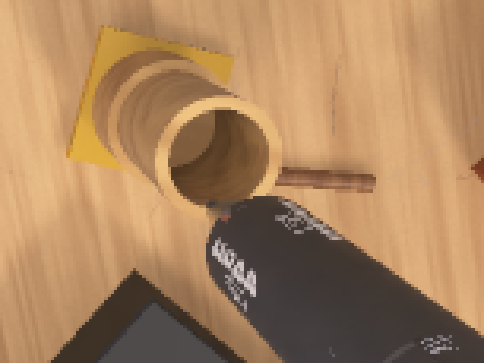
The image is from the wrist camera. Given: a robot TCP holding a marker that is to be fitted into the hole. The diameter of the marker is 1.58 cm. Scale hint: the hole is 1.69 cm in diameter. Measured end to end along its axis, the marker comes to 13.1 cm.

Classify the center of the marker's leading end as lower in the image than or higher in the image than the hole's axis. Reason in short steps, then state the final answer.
Leading end at (212, 204), hole at (218, 159)
Gap along the axis ≈ 9.2 mm
Pushed straight in, it lands at (200, 194)
Its miss has a component of 35.1 px down in the image
Scale that way ≈ 5.89 px/mm
Offset = 35.1 / 5.89 = 6.0 mm
Answer: lower

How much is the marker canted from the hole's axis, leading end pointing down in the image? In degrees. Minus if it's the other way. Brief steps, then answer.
Leading end at (212, 204)
50 mm back along its center line: (297, 282)
If it were straight, that would be at (297, 282)
The difference has a component of 0.0 px up in the image
At about 7.6 px/mm, that's 0.0 / 7.6 = 0.0 mm
Its back end leans asin(0.0 / 50) = 0° that way
Answer: 0

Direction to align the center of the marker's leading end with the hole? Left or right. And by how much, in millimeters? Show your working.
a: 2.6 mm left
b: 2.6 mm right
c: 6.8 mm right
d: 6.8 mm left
Leading end at (212, 204), hole at (218, 159)
Gap along the axis ≈ 9.2 mm
Pushed straight in, it lands at (200, 194)
Its miss has a component of 15.7 px left
Scale that way ≈ 5.97 px/mm
Offset = 15.7 / 5.97 = 2.6 mm
Answer: b

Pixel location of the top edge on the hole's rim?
(222, 108)

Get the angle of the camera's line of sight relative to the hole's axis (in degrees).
16 degrees

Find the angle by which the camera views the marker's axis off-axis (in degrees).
17 degrees

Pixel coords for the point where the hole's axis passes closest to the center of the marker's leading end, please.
(231, 168)
